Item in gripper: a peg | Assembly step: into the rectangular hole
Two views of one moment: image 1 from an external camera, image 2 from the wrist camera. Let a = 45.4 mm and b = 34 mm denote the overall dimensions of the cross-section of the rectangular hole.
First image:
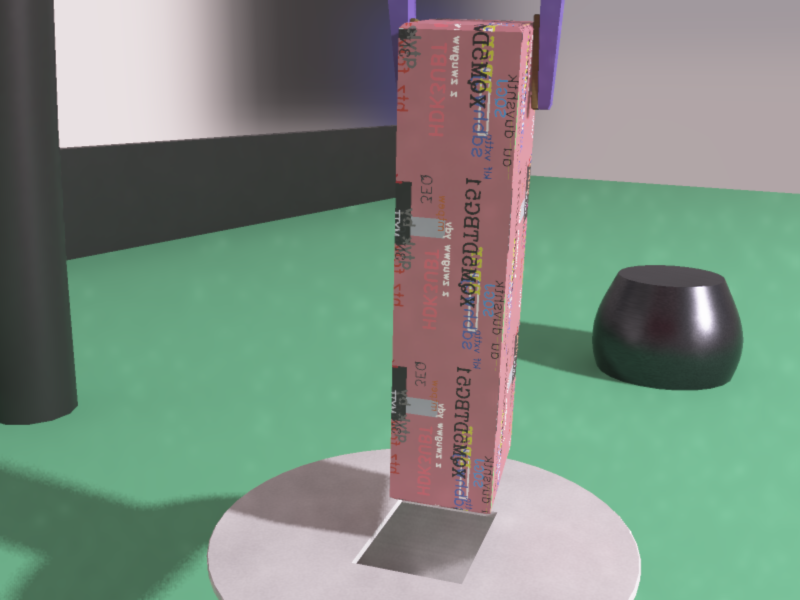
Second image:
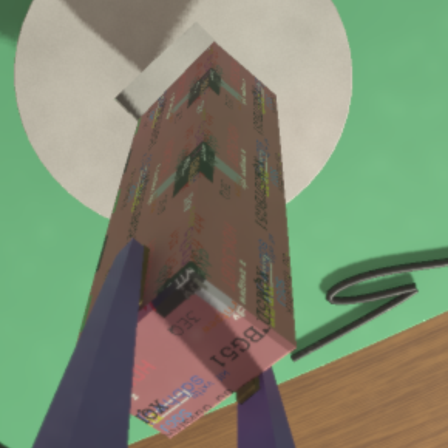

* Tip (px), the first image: (453, 472)
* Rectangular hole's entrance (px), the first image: (428, 536)
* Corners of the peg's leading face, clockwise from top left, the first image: (424, 437), (506, 449), (486, 514), (394, 499)
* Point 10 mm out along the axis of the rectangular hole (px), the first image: (429, 507)
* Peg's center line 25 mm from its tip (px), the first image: (456, 401)
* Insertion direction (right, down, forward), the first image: [-0.01, 0.97, 0.24]
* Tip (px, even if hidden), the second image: (206, 105)
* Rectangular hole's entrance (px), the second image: (184, 90)
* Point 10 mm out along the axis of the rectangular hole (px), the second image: (183, 98)
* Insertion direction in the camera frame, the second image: [0.02, -0.53, 0.85]
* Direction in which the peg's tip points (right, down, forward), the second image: [0.05, -0.61, 0.79]
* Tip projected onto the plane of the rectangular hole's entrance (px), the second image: (207, 89)
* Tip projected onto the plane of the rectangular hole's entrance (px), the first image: (452, 529)

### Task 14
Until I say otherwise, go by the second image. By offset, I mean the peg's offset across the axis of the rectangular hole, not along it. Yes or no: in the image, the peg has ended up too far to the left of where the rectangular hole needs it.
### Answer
No

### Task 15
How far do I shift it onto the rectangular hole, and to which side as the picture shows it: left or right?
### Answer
8.7 mm to the left

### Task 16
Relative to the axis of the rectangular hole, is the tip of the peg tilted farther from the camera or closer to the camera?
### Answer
Closer

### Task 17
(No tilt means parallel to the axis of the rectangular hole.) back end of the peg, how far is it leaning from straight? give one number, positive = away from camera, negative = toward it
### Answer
+6°

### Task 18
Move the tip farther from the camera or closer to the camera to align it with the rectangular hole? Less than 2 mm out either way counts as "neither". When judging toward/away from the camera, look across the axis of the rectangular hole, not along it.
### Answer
neither

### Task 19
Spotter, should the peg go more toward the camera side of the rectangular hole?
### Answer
No

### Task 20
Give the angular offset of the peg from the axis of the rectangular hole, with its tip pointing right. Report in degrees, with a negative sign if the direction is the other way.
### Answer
1

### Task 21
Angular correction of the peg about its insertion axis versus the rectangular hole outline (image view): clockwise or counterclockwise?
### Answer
clockwise

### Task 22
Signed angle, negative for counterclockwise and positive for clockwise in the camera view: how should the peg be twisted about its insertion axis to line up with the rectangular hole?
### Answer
4°

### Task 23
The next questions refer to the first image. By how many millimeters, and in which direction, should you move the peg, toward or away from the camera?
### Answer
4.8 mm toward the camera

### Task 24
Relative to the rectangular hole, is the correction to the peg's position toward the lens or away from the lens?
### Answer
Toward the lens
